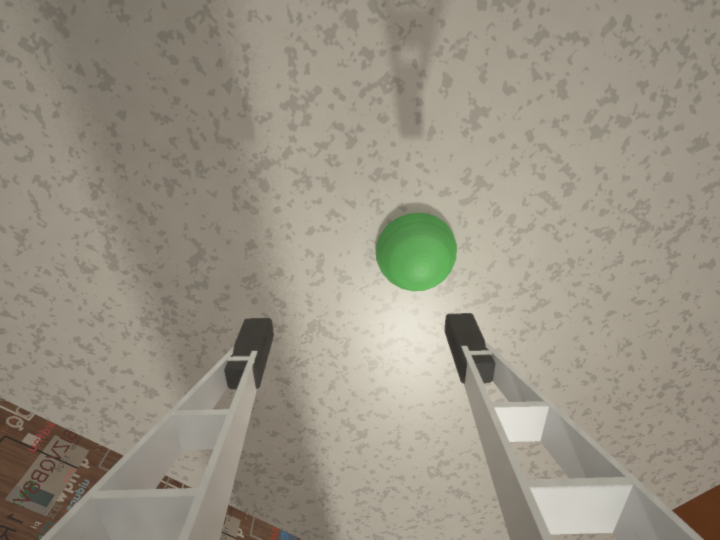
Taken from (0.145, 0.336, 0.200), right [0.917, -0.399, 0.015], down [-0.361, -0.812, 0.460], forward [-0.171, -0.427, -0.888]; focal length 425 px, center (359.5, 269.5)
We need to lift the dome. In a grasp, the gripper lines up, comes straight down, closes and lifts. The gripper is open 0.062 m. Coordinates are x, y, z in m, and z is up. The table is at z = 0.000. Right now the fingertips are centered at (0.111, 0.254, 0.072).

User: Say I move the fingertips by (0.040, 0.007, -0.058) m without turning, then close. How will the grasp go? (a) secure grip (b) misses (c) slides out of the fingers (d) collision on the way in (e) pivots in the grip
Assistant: b

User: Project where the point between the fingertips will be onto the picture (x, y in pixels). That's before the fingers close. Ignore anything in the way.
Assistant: (430, 211)

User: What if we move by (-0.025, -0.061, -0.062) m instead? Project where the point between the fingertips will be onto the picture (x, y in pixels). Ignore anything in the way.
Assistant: (359, 358)

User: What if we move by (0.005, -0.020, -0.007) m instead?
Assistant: (391, 347)

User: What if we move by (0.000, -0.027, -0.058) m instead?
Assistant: (378, 299)

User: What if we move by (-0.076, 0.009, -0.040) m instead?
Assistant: (200, 315)

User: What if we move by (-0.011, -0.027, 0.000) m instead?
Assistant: (359, 385)

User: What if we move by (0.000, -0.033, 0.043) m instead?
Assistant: (403, 487)

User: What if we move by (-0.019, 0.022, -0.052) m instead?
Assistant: (299, 237)
